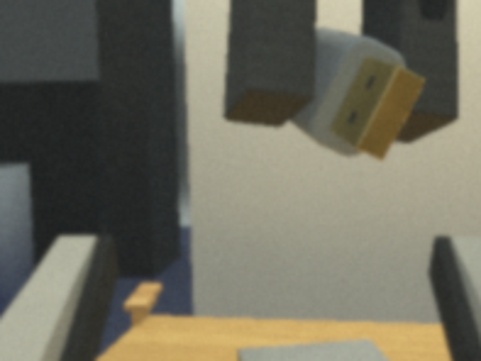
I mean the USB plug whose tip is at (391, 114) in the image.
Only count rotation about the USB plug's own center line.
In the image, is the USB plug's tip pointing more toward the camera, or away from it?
toward

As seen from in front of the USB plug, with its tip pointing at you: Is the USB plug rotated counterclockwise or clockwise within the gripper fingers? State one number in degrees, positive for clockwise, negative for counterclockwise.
17
